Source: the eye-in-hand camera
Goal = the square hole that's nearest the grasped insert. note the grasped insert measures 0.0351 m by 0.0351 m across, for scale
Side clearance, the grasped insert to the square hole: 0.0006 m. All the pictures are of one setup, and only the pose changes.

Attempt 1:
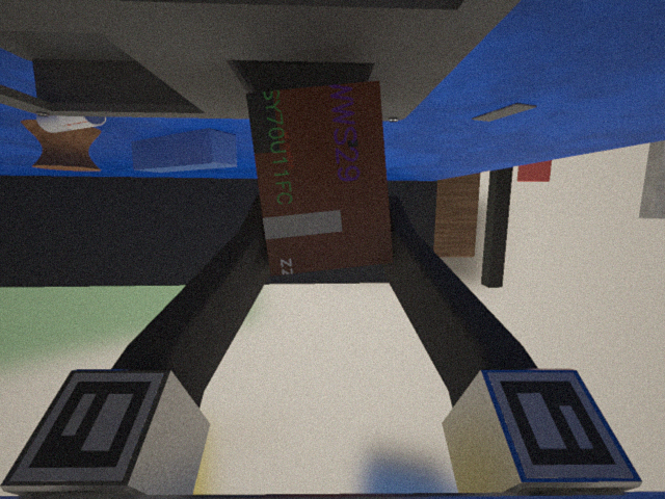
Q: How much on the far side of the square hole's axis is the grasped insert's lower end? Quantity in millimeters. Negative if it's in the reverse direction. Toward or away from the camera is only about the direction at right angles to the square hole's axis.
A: -1.1
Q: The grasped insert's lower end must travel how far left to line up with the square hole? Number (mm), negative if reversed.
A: 3.0
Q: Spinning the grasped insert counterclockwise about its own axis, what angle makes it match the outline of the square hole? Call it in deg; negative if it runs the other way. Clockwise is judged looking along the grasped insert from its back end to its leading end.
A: 0
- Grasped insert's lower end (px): (314, 106)

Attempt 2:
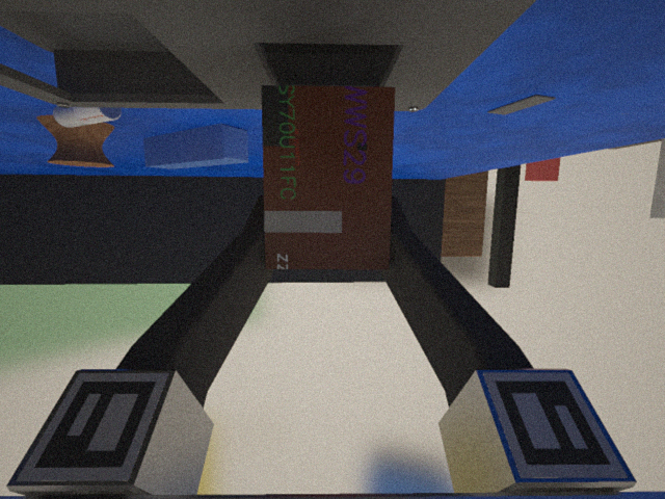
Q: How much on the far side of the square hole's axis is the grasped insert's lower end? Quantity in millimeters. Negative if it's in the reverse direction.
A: 0.0
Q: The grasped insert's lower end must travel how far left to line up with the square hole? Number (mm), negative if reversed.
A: 0.0
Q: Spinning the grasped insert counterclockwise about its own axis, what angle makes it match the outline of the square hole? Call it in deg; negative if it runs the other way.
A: 0
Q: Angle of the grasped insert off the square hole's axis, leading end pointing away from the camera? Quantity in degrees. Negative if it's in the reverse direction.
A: 0
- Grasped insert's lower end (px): (328, 106)

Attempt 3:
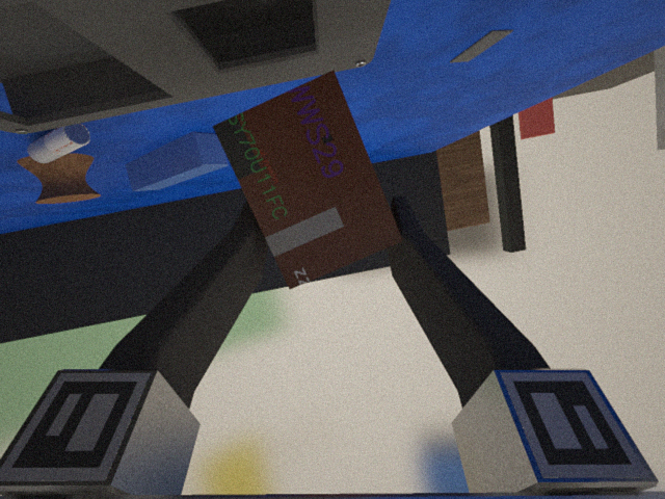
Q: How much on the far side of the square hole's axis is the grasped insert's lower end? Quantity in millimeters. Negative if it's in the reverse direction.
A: -1.3
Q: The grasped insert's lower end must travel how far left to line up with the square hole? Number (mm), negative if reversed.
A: 2.6
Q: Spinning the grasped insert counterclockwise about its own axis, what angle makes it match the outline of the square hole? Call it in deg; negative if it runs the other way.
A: 0
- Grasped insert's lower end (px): (282, 116)

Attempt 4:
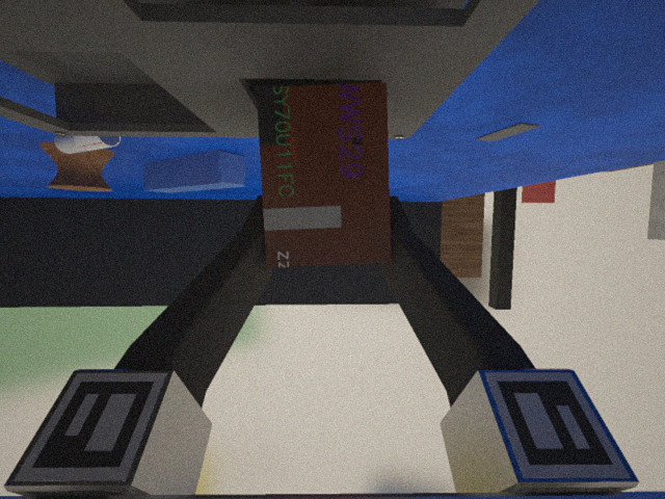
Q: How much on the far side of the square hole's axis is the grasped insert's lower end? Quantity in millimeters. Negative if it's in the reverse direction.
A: -0.7
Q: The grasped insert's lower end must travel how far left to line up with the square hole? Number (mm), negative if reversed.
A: 2.9
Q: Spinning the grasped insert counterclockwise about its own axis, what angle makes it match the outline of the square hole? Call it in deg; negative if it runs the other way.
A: 0
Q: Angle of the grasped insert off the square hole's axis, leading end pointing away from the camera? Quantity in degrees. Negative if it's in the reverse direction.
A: 0
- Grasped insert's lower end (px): (322, 108)

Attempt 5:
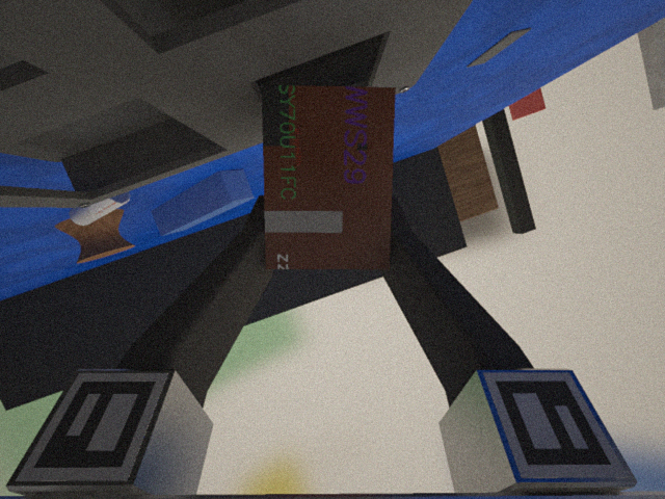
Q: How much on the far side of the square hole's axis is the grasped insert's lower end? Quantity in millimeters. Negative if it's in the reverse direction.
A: -0.3
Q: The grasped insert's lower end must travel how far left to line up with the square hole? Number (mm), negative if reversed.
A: 0.0
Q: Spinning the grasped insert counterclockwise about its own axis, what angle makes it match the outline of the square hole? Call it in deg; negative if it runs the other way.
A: 1
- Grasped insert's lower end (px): (328, 106)
